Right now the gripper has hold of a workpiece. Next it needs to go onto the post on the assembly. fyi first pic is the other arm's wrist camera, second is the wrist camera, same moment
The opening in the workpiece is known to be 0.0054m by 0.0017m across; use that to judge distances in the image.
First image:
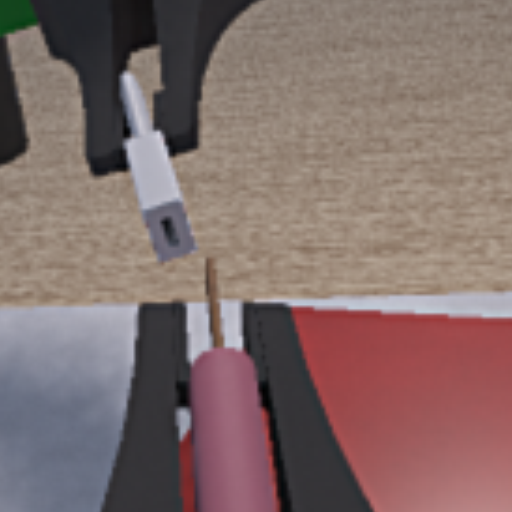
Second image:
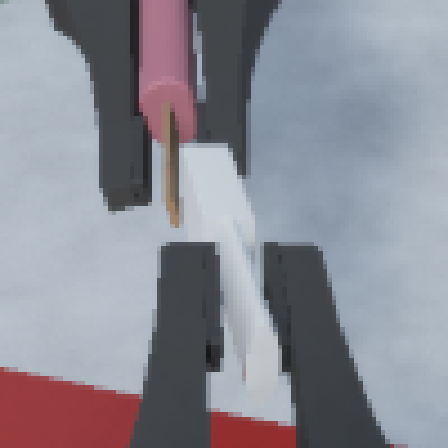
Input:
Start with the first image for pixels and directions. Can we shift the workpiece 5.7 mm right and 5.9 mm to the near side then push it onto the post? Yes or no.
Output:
No. That move goes the wrong way. Tilt the workpiece's tail end 6° right and 4° to the far side, pivoting on its leading end. Twist it 17° counterclockwise, as seen from its tail end. Move the workpiece 5.7 mm right and 5.9 mm to the far side. Then slide it straight on.
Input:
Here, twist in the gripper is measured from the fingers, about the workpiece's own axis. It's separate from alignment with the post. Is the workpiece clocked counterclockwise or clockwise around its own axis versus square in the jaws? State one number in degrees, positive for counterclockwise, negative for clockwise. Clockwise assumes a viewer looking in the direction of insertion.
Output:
0
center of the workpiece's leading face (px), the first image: (170, 232)
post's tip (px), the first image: (209, 270)
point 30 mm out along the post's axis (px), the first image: (201, 189)
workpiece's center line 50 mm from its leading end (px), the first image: (133, 99)
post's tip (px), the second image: (172, 213)
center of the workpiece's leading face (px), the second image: (204, 179)
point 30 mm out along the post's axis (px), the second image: (175, 331)
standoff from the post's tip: 2.4 mm
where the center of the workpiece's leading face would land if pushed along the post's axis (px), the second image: (204, 170)
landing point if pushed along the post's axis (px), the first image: (170, 239)
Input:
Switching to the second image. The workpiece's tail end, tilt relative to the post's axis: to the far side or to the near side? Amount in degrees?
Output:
near side, 5°
